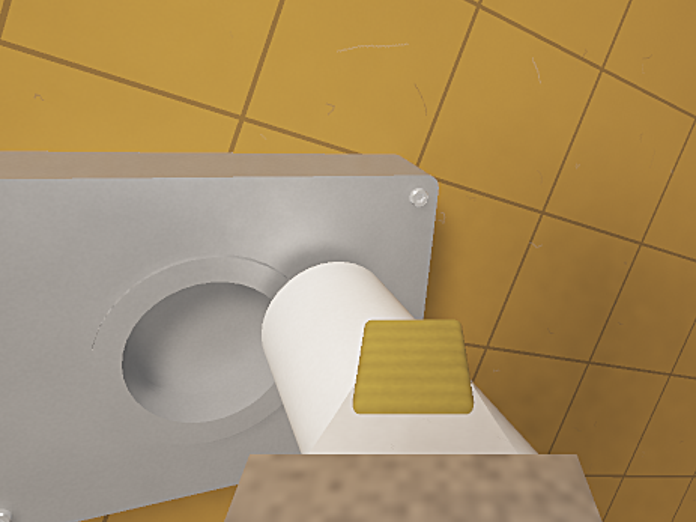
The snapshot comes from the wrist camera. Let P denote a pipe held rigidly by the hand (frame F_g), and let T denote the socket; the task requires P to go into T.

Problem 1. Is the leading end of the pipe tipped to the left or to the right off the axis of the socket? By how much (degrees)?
Left, 3.0°

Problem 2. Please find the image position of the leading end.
[328, 323]

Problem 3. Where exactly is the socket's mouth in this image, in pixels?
[210, 354]

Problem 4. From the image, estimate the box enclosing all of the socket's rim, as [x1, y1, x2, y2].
[122, 282, 289, 422]

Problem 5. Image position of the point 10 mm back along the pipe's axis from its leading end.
[342, 345]

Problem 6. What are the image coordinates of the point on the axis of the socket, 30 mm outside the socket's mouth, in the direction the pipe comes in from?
[220, 450]

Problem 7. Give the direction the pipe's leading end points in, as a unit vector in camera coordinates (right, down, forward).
[-0.44, -0.24, 0.87]

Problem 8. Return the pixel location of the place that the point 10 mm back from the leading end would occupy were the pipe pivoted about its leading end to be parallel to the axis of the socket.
[340, 346]

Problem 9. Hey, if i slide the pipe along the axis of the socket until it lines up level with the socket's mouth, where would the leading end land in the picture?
[324, 314]

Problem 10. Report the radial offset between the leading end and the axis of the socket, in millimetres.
27 mm
